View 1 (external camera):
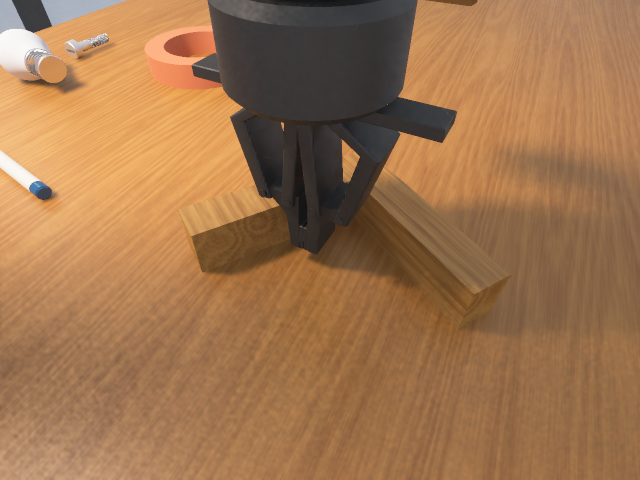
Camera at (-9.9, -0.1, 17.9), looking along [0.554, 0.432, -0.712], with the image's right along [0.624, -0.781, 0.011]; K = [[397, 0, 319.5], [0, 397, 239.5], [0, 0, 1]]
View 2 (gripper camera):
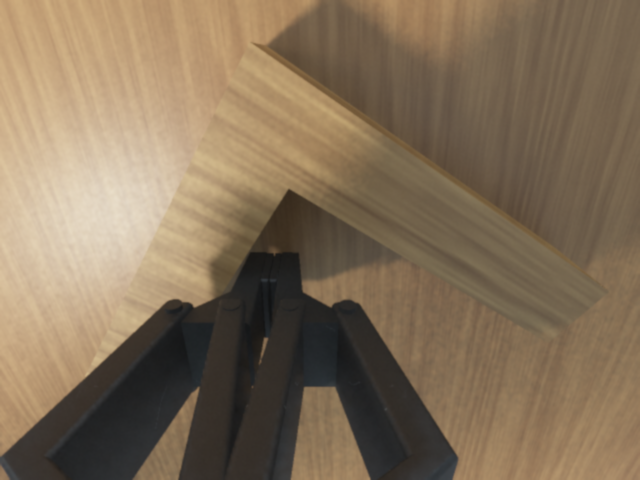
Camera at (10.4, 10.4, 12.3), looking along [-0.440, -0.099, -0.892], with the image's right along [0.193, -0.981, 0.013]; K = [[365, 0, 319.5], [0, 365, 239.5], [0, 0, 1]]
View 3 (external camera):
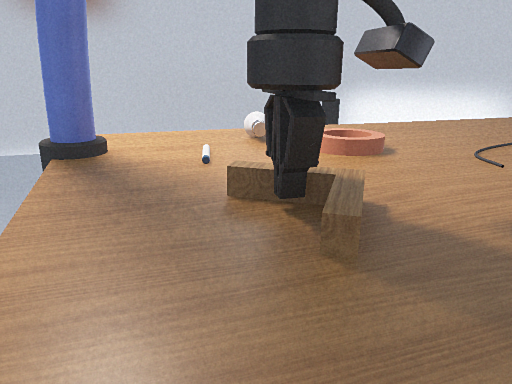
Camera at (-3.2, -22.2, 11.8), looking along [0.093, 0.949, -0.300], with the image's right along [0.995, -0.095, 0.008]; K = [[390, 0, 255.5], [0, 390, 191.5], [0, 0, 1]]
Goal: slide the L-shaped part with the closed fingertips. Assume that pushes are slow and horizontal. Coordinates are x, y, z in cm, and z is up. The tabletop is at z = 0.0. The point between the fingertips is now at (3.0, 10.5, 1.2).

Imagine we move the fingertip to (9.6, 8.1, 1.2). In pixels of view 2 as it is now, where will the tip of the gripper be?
(388, 103)

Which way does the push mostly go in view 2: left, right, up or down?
up

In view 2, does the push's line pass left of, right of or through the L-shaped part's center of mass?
Through it

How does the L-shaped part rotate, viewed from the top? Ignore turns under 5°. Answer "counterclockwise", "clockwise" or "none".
none
